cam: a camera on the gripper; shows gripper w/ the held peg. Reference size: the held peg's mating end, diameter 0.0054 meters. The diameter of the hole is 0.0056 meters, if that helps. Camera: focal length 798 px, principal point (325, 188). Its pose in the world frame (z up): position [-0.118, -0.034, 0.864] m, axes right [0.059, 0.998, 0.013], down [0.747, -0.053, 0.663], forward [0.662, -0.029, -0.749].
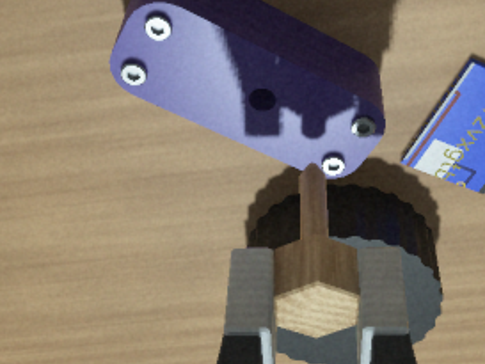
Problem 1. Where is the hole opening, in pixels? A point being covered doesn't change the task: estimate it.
(262, 99)
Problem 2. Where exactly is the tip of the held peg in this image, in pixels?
(312, 166)
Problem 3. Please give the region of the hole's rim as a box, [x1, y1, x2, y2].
[248, 88, 276, 110]
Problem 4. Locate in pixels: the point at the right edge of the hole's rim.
(276, 100)
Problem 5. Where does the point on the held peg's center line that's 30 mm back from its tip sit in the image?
(316, 283)
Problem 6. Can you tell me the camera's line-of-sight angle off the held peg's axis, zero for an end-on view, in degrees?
45°
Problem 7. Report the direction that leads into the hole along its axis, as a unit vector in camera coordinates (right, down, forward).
[-0.01, -0.66, 0.75]
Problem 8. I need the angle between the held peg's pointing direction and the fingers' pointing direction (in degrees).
3°
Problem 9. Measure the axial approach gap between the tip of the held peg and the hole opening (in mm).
6.4 mm
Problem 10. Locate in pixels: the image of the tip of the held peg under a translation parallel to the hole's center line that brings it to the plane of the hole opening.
(312, 147)
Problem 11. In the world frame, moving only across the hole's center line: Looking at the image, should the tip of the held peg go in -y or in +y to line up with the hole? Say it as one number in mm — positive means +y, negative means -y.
-9.2
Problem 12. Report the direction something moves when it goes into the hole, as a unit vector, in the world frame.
[0.00, 0.00, -1.00]
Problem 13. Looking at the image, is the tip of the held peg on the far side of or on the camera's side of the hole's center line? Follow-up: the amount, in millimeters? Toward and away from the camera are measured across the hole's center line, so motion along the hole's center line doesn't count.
Far side, 11.7 mm
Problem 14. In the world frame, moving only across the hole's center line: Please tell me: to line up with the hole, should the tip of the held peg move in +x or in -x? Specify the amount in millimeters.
-x, 12.9 mm
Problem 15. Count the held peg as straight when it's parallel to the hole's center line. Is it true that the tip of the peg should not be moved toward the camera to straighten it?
Yes
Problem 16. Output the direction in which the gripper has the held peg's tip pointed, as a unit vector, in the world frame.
[-0.09, -0.01, -1.00]
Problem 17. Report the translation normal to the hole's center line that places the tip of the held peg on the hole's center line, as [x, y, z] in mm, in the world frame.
[-12.9, -9.2, 0.0]
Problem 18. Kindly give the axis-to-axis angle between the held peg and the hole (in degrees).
5°
